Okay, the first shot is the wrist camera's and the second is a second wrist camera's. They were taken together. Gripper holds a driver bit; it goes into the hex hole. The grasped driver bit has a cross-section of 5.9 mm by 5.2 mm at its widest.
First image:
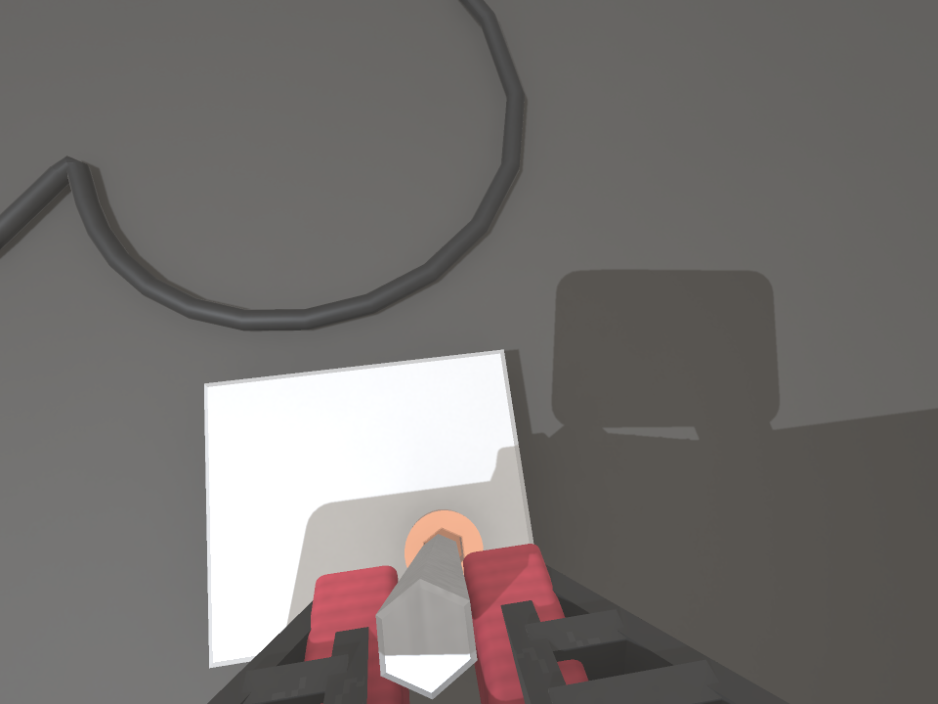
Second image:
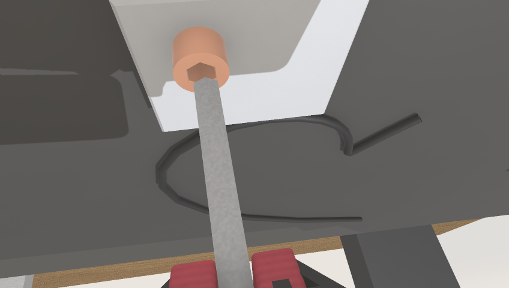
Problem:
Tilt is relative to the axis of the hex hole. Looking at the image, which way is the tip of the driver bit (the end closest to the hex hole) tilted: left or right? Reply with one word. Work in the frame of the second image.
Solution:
left
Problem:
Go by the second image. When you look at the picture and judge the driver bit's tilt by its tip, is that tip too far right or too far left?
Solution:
The tip is too far left.
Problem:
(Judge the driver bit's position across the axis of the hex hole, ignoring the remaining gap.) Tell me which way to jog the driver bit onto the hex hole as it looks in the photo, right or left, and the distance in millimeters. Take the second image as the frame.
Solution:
Left, 0.6 millimeters
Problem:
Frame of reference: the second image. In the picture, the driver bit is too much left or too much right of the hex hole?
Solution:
Too much right
